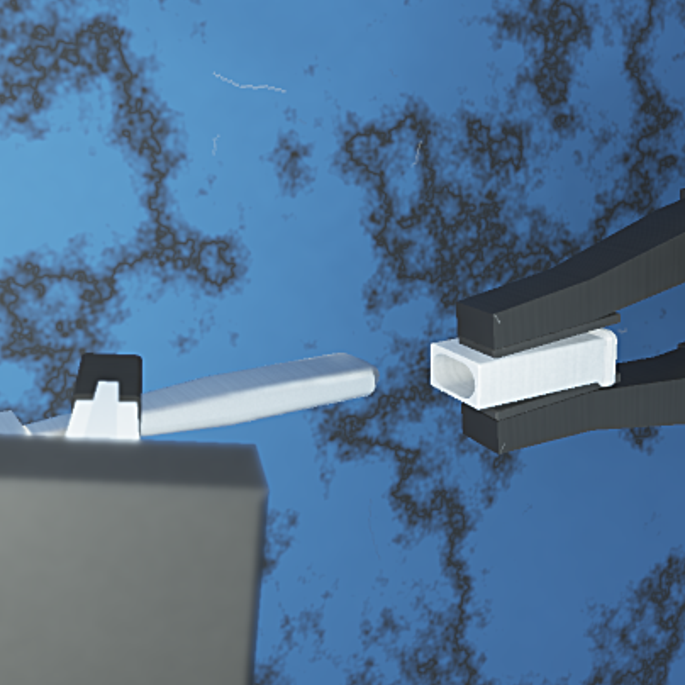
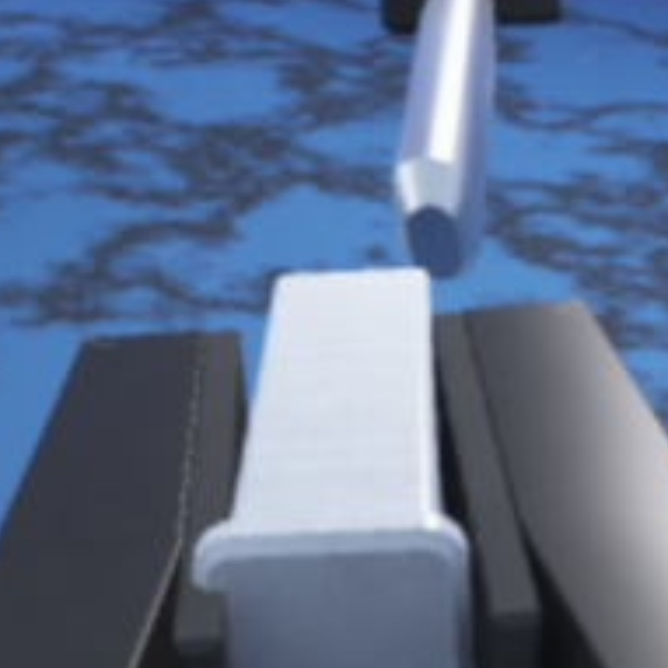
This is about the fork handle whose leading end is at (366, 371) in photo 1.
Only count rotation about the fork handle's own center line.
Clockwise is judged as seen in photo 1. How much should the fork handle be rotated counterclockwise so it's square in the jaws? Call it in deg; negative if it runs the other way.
3
